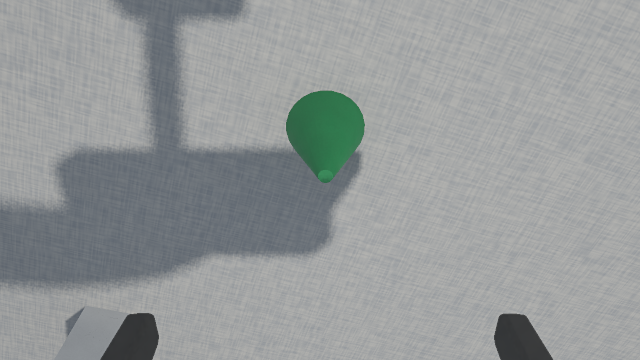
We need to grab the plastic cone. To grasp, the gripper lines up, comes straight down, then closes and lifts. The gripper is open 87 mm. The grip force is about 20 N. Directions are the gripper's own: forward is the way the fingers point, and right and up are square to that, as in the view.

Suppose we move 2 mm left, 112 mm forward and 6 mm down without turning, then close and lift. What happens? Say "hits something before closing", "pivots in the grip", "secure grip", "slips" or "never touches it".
secure grip

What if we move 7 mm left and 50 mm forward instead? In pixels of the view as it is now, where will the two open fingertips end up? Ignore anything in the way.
(180, 217) and (432, 217)

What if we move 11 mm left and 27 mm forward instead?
(148, 258) and (433, 258)

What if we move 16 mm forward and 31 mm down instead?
(188, 358) and (463, 358)

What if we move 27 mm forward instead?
(183, 259) and (469, 259)

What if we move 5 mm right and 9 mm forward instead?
(184, 302) and (504, 302)
